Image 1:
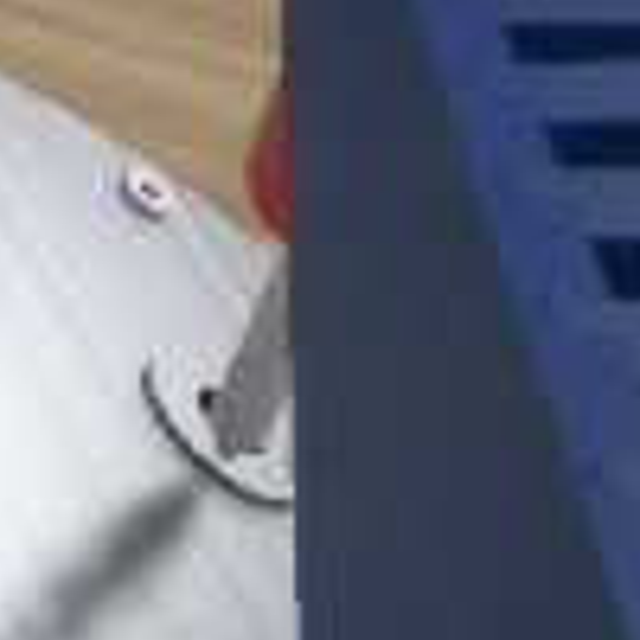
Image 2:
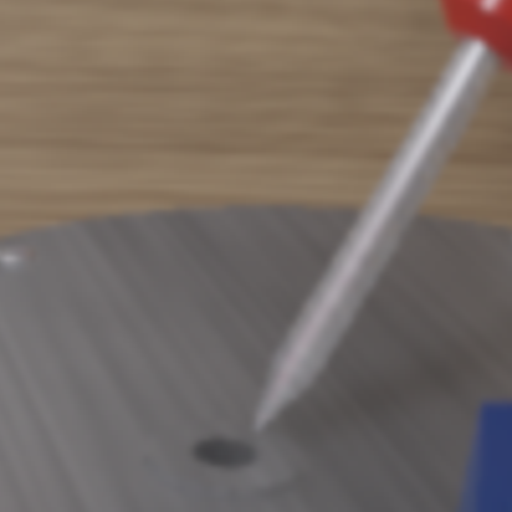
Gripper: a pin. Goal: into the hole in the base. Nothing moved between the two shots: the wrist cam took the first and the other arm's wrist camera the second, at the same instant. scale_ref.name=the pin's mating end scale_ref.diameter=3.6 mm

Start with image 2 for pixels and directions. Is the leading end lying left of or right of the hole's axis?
Right
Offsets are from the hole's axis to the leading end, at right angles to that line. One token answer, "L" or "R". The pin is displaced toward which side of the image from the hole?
R
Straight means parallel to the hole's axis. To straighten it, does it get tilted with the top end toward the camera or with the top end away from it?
Top toward
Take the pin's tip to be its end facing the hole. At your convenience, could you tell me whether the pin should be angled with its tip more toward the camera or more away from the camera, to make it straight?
Away
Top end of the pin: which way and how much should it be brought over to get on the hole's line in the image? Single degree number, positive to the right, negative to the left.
-26°
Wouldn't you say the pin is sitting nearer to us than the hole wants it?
No
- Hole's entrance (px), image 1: (230, 420)
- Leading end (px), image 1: (222, 457)
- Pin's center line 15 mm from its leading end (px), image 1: (269, 357)
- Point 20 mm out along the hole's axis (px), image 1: (417, 233)
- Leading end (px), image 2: (256, 428)
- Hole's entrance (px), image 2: (225, 452)
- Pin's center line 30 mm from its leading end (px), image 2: (459, 91)
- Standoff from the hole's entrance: 0.0002 m
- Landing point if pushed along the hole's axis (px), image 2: (256, 431)
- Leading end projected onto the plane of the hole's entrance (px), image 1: (220, 459)
